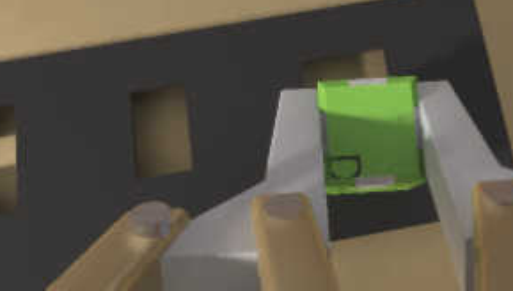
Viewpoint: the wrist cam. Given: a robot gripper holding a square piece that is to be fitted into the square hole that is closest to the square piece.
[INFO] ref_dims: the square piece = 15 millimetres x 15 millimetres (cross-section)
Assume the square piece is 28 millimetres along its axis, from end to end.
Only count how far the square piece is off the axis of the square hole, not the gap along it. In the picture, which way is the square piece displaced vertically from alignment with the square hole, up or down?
Down
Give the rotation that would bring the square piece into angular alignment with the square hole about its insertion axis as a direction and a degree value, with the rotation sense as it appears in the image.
anticlockwise 6 deg
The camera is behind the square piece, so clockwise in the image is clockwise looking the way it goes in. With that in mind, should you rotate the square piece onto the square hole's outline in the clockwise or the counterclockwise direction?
Rotate it in the counterclockwise direction.
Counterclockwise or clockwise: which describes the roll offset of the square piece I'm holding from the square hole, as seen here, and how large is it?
Clockwise, 6°.
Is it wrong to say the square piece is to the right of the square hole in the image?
No
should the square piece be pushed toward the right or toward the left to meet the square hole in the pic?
toward the left
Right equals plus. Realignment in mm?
-2 mm
